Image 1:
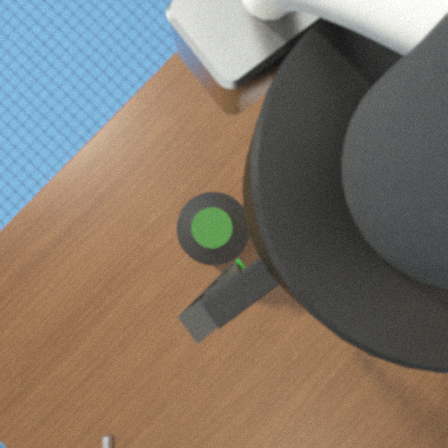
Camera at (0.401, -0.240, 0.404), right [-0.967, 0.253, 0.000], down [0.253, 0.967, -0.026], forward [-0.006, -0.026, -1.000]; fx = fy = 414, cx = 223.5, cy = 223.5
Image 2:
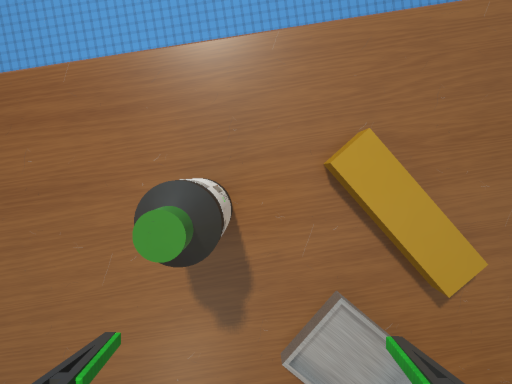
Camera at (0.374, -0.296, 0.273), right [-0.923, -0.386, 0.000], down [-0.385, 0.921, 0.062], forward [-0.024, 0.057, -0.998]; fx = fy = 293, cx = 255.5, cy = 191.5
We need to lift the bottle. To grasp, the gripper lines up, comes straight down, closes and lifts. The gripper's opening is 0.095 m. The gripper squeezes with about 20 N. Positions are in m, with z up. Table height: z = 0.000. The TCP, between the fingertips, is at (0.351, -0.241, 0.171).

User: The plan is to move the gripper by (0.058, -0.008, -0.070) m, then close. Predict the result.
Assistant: It's held firmly, and lifts cleanly.
